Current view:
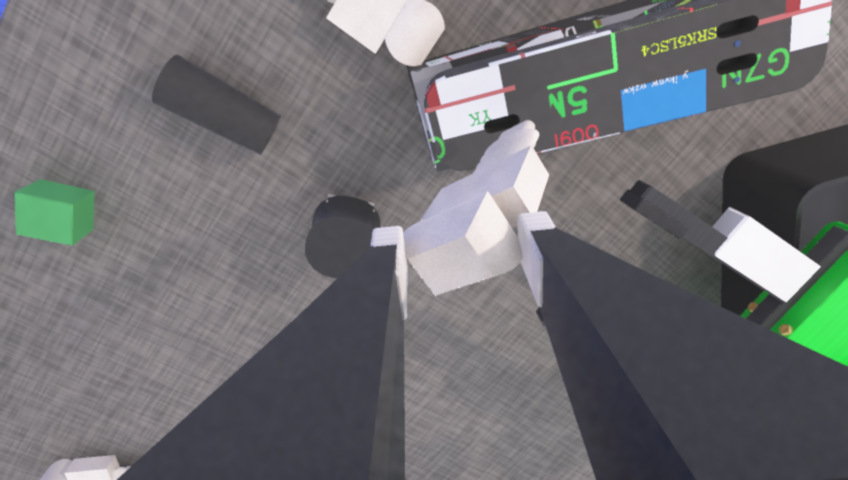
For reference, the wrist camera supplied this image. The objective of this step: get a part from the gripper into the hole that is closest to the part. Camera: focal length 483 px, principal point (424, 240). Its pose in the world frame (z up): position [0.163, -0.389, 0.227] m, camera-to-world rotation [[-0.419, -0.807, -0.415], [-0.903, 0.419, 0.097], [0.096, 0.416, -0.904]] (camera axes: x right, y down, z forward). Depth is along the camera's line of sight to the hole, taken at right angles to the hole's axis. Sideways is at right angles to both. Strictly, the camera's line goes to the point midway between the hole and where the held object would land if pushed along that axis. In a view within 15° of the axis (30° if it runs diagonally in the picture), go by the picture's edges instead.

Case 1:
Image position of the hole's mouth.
(501, 123)

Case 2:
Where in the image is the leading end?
(517, 131)

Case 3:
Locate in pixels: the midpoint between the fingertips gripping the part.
(461, 241)

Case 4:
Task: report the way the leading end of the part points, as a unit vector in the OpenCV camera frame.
[0.35, -0.56, 0.75]

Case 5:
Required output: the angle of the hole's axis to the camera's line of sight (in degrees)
15

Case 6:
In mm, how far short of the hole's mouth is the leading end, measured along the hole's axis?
Can't tell exactly from nearly end-on: roughly 12 to 31 mm. A look from the side would settle it.

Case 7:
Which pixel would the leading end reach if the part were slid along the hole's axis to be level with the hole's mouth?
(512, 122)

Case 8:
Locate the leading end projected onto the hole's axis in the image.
(506, 133)

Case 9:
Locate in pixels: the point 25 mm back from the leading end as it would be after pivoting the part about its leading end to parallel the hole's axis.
(528, 152)

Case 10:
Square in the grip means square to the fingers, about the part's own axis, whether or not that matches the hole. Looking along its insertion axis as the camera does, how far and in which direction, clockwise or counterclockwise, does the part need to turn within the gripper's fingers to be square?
It needs to turn 31° clockwise in the fingers.

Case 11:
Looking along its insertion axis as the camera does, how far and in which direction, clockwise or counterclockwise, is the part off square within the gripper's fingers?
It's 31° counterclockwise off square in the fingers.

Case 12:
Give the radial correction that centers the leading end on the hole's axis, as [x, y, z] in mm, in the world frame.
[1.2, 3.8, -0.5]

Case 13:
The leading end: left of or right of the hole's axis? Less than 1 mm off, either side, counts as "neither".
Right

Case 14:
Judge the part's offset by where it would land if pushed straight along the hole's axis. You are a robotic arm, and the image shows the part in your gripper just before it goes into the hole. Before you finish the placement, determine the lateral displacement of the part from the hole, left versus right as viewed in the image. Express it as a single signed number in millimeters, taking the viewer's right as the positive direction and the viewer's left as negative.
+3.7 mm

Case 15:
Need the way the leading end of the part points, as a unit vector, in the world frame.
[0.00, -0.47, -0.88]

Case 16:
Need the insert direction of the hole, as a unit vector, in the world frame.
[-0.02, -0.13, -0.99]

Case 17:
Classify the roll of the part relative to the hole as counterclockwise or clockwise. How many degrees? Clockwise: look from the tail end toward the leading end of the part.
20° counterclockwise

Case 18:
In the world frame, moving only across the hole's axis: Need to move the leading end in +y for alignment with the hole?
Yes
